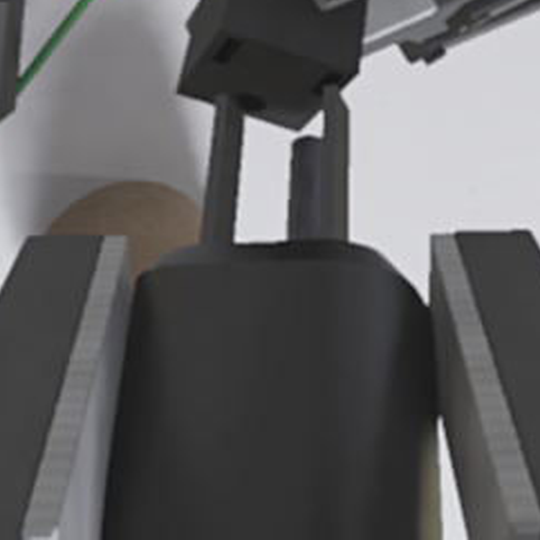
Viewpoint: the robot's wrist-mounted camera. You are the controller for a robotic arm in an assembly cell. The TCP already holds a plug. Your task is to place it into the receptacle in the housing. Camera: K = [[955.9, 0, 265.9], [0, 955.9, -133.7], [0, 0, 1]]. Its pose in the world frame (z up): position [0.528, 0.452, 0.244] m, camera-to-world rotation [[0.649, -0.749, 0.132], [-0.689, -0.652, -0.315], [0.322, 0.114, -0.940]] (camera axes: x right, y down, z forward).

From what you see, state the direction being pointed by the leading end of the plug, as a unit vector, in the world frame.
[0.70, 0.25, -0.67]
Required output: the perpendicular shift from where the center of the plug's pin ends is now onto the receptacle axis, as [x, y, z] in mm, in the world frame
[-3.0, 2.7, -2.9]
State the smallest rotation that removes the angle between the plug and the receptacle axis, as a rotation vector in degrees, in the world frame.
[-2, -4, -4]
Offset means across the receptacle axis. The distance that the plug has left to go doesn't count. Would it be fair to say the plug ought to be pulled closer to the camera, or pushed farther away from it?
pushed
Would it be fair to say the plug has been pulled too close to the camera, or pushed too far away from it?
pulled
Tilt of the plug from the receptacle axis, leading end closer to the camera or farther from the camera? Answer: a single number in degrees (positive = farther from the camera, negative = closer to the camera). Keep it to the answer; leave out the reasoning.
0
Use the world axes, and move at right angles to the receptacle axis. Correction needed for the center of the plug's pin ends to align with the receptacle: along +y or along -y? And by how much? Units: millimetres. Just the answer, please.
+y, 2.7 mm
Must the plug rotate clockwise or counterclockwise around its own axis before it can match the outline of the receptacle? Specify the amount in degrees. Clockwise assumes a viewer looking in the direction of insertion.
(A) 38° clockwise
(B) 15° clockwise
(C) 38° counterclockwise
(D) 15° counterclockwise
A
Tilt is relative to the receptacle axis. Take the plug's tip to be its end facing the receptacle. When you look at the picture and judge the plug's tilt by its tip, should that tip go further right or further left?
The tip should go further right.
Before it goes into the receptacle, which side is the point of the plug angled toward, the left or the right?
It's angled toward the left.
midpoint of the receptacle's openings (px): (262, 84)
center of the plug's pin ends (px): (296, 120)
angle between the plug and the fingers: 37°
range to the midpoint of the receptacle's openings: 12.0 cm
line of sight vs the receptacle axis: 63°
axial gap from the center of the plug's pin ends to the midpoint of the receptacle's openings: 4.4 mm
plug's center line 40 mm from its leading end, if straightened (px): (231, 523)
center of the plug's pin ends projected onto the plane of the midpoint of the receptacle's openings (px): (301, 86)
